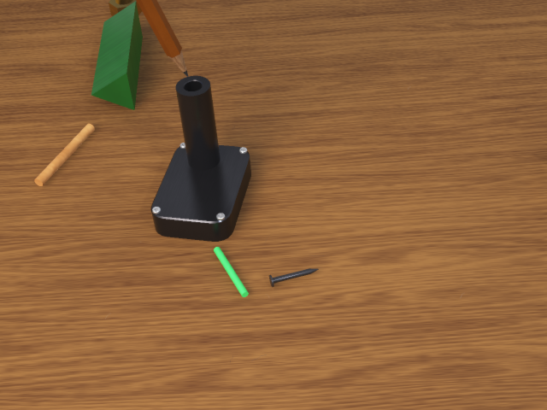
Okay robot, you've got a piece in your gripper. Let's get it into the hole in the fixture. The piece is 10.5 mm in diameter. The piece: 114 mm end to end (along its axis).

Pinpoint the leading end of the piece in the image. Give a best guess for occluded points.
(187, 76)

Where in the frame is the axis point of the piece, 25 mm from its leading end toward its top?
(172, 47)

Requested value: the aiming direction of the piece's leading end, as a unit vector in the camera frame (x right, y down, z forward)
[0.29, 0.57, 0.77]

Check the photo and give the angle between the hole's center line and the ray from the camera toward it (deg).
55

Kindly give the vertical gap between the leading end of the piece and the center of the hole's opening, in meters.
0.0101

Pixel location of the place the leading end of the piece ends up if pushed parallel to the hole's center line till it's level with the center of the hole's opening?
(189, 89)

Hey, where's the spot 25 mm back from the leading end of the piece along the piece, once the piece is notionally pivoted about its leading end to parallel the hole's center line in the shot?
(182, 42)

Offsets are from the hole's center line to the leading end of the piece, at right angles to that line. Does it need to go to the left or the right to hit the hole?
right

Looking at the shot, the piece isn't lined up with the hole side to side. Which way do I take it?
Right

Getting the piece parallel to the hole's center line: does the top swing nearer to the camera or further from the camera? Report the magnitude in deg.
8° further

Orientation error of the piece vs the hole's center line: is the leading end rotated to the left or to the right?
right

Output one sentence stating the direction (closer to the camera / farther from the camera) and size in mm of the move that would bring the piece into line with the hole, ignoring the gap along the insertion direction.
Move it 3.3 mm farther from the camera.

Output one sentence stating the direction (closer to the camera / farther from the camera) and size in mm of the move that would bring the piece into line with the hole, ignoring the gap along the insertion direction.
Move it 3.3 mm farther from the camera.

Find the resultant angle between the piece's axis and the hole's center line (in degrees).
17
